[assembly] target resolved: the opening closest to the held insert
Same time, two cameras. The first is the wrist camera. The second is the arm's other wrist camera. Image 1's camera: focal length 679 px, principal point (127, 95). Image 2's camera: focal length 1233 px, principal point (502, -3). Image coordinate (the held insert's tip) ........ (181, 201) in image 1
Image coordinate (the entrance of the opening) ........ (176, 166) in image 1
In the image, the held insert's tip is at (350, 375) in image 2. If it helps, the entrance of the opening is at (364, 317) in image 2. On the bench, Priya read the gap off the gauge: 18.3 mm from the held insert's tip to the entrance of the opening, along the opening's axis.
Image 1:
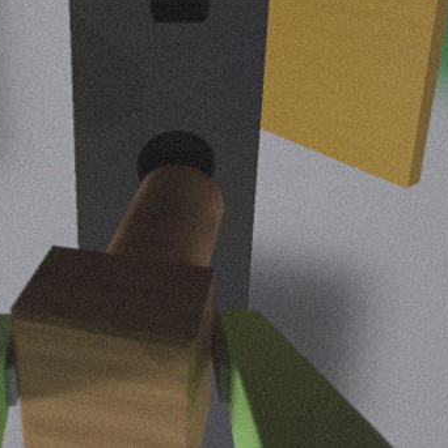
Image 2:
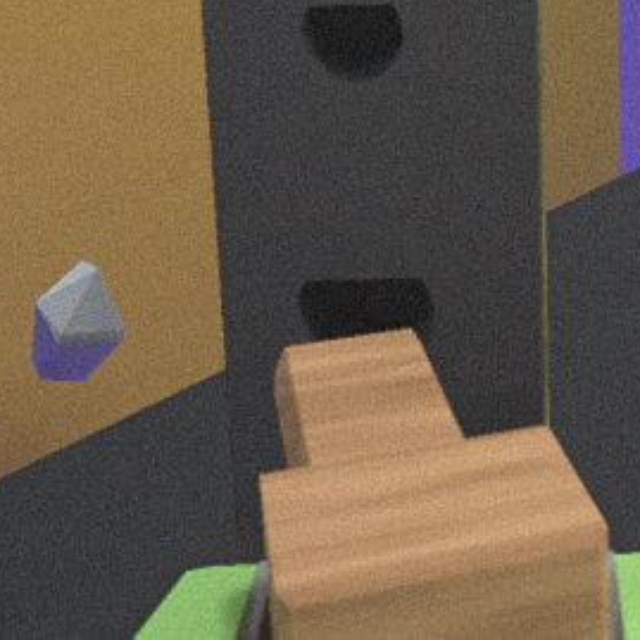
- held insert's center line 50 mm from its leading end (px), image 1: (125, 341)
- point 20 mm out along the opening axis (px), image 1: (181, 205)
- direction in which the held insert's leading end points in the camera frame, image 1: [0.26, -0.35, 0.90]
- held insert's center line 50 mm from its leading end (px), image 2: (423, 609)
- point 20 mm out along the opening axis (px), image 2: (348, 382)
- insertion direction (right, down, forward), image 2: [0.00, -0.18, 0.98]
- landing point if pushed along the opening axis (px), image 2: (365, 317)
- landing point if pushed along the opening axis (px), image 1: (176, 166)
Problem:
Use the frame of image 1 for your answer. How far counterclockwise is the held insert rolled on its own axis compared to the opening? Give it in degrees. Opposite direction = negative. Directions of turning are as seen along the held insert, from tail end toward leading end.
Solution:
1
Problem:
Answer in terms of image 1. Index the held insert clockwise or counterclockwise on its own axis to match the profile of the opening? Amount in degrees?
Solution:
clockwise, 1 degree
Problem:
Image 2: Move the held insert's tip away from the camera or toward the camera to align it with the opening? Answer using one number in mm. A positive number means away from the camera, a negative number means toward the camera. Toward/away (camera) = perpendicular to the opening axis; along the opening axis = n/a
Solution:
0
